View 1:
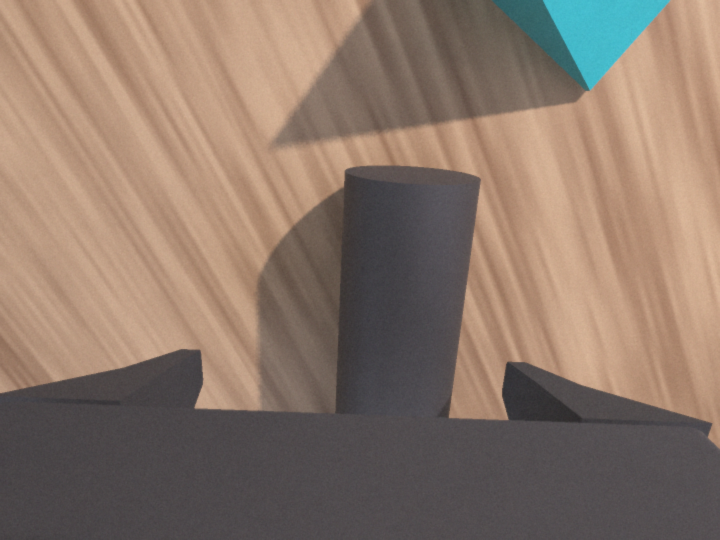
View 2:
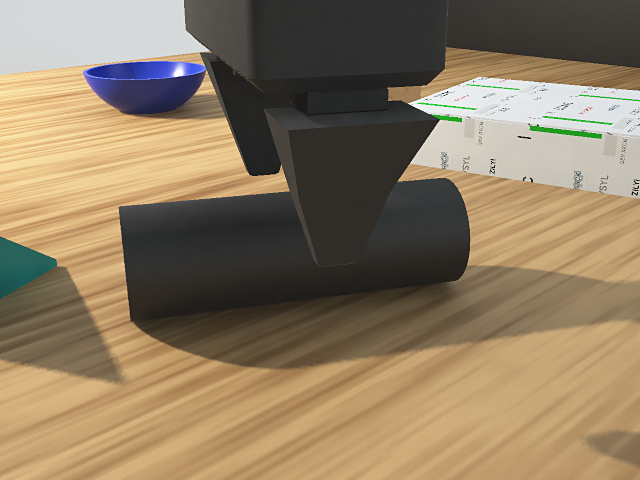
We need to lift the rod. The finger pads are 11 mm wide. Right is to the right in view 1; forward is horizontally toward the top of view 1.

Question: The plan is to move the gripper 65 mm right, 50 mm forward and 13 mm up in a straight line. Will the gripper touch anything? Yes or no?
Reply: No
